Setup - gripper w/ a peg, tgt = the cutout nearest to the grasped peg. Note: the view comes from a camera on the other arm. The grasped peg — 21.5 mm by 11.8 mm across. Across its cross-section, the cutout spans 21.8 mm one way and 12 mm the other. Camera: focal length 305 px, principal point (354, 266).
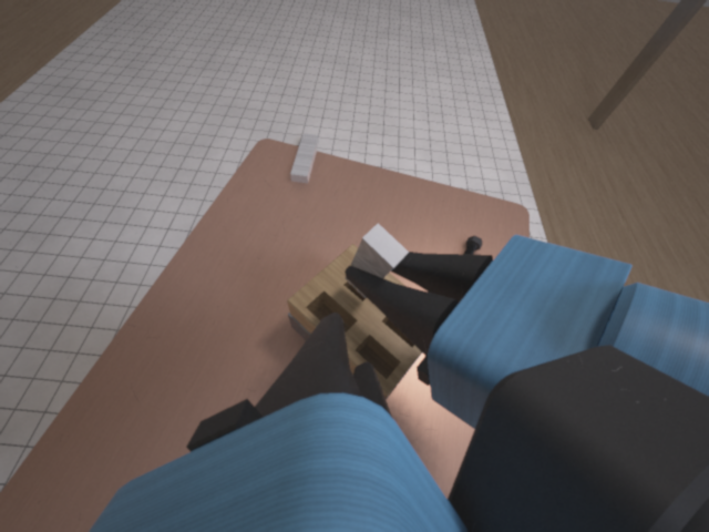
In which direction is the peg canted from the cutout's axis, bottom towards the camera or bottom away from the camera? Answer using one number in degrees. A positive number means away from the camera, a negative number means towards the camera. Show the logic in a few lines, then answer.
If it were straight, the peg would be seen about 28° from end-on
It's seen about 16° from end-on
Its back end leans 28 - 16 = 12° towards the camera, so its bottom points away from the camera
Answer: 12
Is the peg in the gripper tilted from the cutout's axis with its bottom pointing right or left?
Left
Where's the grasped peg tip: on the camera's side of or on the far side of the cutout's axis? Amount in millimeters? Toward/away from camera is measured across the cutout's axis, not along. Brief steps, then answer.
Bottom at (360, 283), cutout at (357, 288)
Gap along the axis ≈ 19.3 mm
Pushed straight in, it lands at (357, 293)
Its miss has a component of 5.4 px towards the camera
Scale that way ≈ 1.09 px/mm
Offset = 5.4 / 1.09 = 5.0 mm
Answer: 5.0 mm to the camera's side
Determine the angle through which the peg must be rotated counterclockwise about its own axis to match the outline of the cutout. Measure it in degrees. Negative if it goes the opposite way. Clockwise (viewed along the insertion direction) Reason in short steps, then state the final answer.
Across its bottom, its midline runs from (349, 273) to (370, 292)
Matched to the cutout, that would run from (349, 273) to (370, 292)
So it's rolled about 0°
Answer: 0
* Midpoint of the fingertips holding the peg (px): (358, 262)
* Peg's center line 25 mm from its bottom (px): (365, 274)
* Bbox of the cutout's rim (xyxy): [343, 275, 372, 301]
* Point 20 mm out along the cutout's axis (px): (360, 276)
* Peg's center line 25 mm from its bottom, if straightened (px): (363, 266)
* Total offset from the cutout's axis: 5.0 mm
